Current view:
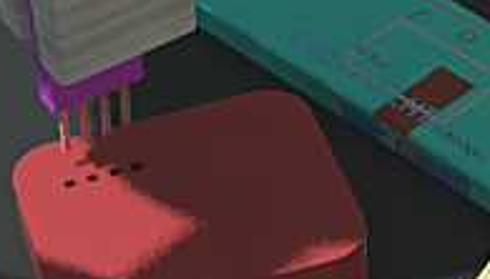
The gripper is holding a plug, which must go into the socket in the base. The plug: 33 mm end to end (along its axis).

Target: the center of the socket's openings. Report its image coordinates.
(103, 174)
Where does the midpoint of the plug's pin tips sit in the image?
(97, 136)
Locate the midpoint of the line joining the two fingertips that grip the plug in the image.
(97, 21)
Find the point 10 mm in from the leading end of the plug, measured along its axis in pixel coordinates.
(91, 85)
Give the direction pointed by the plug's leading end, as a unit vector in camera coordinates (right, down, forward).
[0.04, 0.58, 0.81]
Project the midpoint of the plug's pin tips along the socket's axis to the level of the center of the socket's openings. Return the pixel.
(100, 154)
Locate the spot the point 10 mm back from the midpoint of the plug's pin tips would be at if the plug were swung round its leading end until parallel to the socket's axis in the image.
(88, 83)
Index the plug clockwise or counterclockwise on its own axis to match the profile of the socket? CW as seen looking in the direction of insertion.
clockwise
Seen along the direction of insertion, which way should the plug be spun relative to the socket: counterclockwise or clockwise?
It should be spun clockwise.
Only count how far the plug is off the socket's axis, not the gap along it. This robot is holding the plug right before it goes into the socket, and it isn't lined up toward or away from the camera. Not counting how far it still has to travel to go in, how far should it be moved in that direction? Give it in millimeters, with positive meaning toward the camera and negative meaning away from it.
+4.6 mm
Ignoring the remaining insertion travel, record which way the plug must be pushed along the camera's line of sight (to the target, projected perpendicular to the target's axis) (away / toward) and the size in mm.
Toward, 4.6 mm
